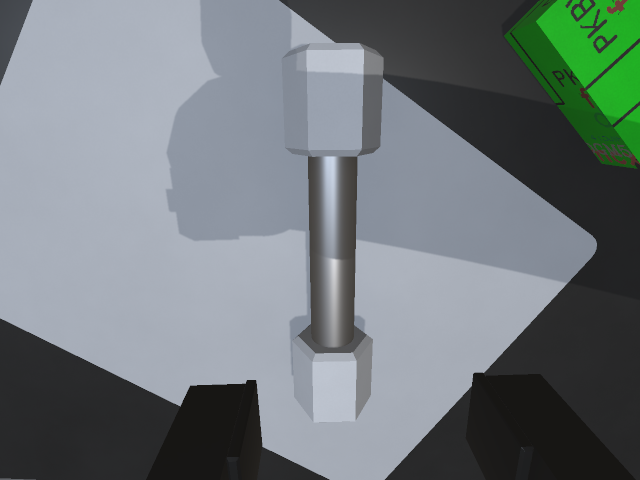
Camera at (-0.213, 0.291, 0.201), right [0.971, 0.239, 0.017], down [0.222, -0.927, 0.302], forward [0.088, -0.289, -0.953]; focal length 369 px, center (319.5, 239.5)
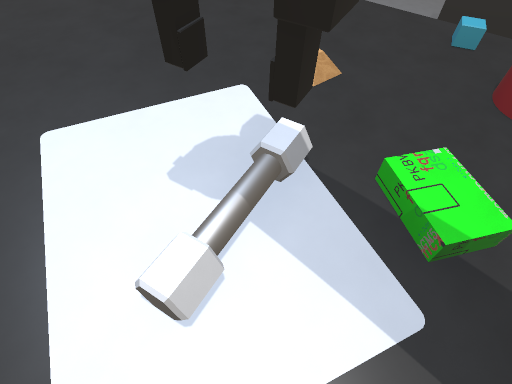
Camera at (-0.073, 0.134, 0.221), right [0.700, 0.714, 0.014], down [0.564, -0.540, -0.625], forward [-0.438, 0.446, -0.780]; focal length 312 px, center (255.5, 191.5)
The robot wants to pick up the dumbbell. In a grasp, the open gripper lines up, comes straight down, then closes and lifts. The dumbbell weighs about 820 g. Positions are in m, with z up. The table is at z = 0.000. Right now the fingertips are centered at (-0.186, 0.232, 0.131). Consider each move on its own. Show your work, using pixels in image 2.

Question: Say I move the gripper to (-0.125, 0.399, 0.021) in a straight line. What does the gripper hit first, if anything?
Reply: Path of the gripper's tip: (235, 77) to (413, 142)
Height above the table: 0.131 m to 0.021 m
After 0.198 m, a finger hits the box at (438, 148).
Answer: The box

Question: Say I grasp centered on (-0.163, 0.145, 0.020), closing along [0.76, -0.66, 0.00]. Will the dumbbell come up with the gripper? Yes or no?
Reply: Open fingertips: (170, 263) and (161, 339)
Their height above the table: 0.020 m
Way in: a finger hits the dumbbell at (177, 248).
Answer: No

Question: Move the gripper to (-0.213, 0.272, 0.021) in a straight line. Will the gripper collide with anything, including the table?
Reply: Path of the gripper's tip: (235, 77) to (253, 160)
Height above the table: 0.131 m to 0.021 m
After 0.107 m, a finger hits the dumbbell at (283, 158).
Answer: Yes.

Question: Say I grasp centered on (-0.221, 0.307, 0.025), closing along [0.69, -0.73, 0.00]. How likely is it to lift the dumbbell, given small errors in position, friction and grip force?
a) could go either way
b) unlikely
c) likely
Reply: Open fingertips: (274, 152) and (274, 118)
Their height above the table: 0.025 m
Way in: a finger hits the dumbbell at (283, 142).
Answer: b

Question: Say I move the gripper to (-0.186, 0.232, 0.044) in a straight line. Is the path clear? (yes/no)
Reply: Path of the gripper's tip: (235, 77) to (240, 184)
Height above the table: 0.131 m to 0.044 m
Nothing is in the way.
Answer: yes

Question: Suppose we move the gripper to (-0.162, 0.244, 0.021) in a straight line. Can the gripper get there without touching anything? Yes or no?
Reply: Path of the gripper's tip: (235, 77) to (273, 212)
Height above the table: 0.131 m to 0.021 m
After 0.103 m, a finger hits the dumbbell at (241, 190).
Answer: No
